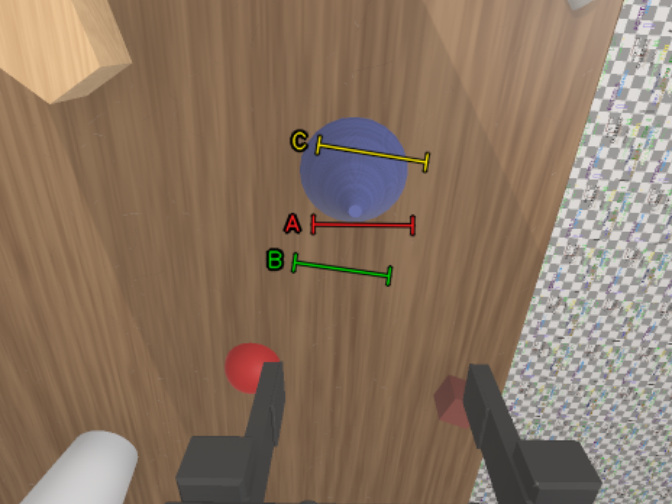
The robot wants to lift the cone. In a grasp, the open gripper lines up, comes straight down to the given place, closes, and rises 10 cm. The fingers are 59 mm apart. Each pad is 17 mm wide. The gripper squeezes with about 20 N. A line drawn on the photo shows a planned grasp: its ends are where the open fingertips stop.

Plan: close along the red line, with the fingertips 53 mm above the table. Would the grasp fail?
Yes
